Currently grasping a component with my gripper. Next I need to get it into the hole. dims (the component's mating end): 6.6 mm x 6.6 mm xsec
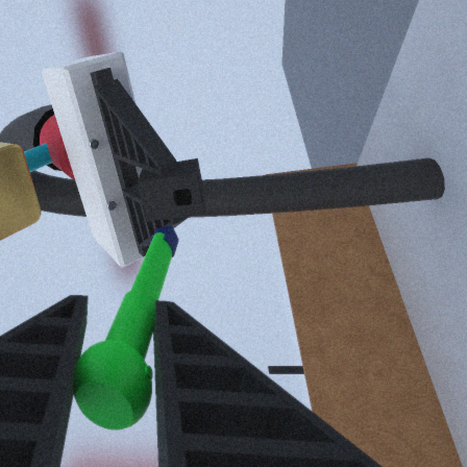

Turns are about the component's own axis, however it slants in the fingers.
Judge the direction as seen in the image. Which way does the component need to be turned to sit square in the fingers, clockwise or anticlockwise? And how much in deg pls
Clockwise, 30°
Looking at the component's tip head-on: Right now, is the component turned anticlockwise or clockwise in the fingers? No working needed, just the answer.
Clockwise
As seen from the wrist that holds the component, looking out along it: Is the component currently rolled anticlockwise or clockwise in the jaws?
Anticlockwise
